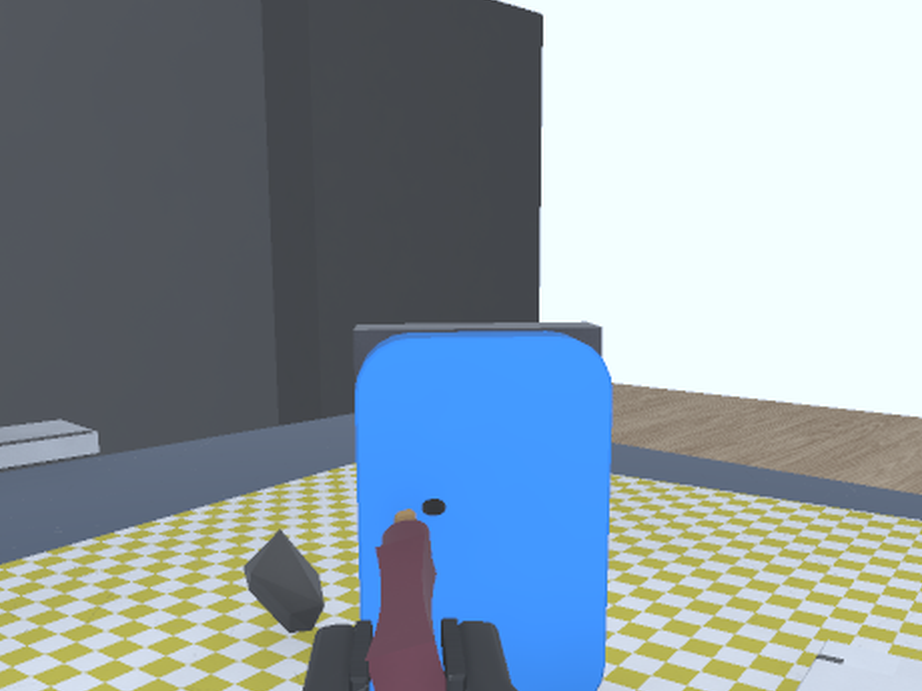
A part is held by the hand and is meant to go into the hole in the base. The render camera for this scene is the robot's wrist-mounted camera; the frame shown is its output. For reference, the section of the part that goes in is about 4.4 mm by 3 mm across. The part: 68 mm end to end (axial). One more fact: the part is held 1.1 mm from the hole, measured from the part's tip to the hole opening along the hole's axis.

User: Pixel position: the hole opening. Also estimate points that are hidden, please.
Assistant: (433,507)
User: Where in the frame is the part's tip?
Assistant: (405,516)
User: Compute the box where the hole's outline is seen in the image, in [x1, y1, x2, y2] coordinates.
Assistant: [422, 499, 445, 515]
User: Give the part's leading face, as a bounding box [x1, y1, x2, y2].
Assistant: [394, 508, 416, 524]
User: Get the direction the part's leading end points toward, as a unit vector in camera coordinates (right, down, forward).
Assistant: [-0.04, -0.18, 0.98]
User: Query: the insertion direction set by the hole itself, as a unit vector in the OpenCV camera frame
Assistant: [-0.04, -0.18, 0.98]
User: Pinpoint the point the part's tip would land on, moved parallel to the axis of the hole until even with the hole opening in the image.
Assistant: (405,515)
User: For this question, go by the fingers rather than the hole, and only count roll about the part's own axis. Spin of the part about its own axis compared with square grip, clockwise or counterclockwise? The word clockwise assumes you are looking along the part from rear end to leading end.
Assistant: counterclockwise
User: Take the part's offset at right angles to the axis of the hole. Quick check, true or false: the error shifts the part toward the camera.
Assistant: False
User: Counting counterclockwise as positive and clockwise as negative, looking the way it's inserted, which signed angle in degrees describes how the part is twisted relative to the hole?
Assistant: 15°
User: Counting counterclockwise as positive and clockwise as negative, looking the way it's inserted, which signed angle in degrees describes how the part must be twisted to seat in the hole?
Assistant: -15°
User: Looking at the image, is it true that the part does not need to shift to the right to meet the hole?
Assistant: No
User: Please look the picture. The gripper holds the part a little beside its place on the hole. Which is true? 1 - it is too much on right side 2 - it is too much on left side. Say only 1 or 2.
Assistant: 2
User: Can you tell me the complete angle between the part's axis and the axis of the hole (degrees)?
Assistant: 0°
